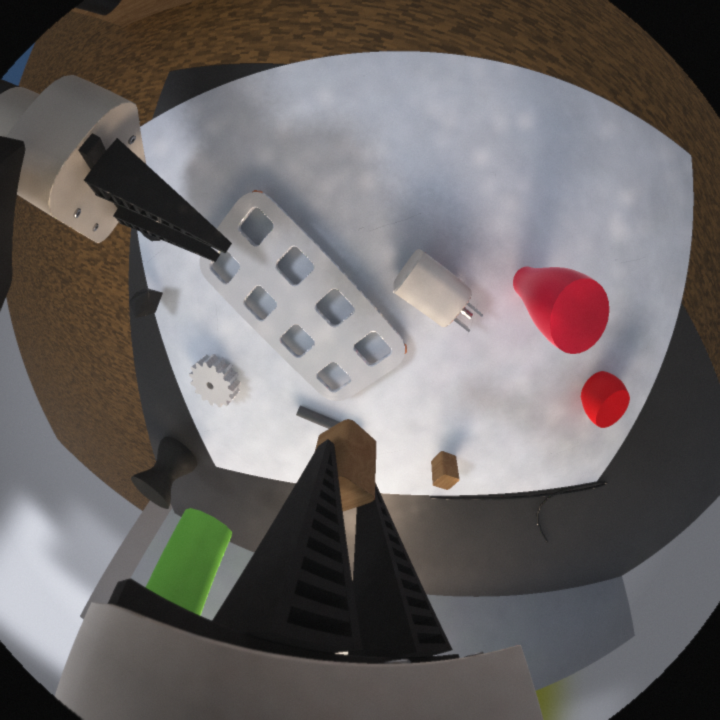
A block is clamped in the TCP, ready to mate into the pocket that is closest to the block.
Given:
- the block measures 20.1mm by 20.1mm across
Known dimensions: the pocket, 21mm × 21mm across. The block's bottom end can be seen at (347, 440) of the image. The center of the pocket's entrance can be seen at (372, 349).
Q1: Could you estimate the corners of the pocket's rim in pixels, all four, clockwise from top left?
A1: (351, 347), (374, 329), (393, 351), (370, 367)
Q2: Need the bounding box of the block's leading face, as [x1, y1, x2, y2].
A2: [315, 416, 379, 460]
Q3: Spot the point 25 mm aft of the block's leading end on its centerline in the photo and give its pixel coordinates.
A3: (340, 487)
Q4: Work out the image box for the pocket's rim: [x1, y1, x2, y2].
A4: [351, 329, 393, 367]
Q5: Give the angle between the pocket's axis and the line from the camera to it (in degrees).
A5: 27°
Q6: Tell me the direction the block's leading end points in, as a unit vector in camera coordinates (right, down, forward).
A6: [0.10, -0.49, 0.86]
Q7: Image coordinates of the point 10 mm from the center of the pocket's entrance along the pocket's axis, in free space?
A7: (371, 356)
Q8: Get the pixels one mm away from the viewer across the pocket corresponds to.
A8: 1.3
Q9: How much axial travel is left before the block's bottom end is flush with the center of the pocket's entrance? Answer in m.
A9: 0.0886 m
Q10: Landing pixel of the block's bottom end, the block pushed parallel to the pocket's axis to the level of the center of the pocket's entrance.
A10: (368, 349)
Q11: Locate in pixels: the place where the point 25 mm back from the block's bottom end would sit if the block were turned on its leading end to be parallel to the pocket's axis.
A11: (336, 486)
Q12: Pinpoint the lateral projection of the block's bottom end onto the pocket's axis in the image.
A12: (354, 440)
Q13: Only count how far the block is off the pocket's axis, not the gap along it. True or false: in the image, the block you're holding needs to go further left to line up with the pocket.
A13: False
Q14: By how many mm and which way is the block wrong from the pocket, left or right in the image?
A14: 3.0 mm left
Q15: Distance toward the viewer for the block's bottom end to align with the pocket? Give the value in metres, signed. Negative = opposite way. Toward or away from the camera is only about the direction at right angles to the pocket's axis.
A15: 0.0006
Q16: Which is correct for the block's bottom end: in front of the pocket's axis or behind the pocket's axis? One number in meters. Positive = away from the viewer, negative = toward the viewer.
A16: 0.0006
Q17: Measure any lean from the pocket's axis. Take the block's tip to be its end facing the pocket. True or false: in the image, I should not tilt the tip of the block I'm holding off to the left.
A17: True
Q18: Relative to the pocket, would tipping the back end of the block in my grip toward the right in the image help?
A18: No
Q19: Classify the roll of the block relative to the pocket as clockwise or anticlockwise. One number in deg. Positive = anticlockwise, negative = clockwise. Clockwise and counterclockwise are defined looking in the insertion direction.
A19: -1
